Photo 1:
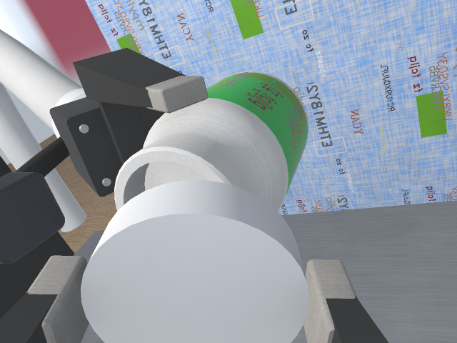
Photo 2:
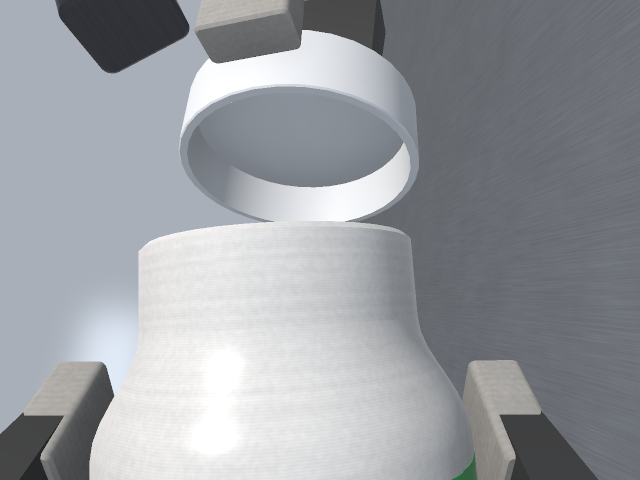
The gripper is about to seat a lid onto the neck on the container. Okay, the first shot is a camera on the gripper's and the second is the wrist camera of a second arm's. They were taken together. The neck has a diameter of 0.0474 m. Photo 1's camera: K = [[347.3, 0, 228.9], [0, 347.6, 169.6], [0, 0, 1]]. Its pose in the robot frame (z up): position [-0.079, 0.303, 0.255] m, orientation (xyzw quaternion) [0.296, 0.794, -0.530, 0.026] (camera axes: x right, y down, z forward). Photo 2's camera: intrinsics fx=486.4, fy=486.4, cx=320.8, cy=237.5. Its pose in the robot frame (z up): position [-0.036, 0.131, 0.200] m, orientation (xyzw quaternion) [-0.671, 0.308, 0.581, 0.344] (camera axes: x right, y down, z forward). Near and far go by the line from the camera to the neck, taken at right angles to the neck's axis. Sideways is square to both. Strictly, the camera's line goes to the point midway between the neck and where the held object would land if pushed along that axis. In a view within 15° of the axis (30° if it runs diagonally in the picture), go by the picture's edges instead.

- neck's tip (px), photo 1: [175, 216]
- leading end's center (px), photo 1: [200, 265]
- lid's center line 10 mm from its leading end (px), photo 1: [197, 294]
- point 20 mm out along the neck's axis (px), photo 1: [141, 254]
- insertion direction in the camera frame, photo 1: [0.33, -0.41, 0.85]
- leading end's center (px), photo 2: [299, 171]
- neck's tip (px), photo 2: [278, 245]
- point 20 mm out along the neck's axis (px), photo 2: [273, 140]
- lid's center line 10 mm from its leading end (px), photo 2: [302, 135]
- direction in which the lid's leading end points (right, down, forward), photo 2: [-0.04, 0.89, -0.46]
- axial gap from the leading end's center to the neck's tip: 18.5 mm
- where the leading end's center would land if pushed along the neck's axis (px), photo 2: [303, 255]
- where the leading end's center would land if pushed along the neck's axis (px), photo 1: [223, 226]
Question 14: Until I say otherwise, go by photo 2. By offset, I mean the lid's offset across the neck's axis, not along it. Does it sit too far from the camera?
Yes.
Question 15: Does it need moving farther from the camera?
No.
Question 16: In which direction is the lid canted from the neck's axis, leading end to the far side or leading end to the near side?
near side
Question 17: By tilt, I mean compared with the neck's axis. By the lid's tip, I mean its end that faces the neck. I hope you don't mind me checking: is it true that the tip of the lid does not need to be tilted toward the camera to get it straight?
Yes
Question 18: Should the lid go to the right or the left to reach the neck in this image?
The left
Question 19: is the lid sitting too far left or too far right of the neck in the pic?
too far right
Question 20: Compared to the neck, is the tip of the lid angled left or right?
Left.
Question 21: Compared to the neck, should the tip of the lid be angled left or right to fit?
Right.
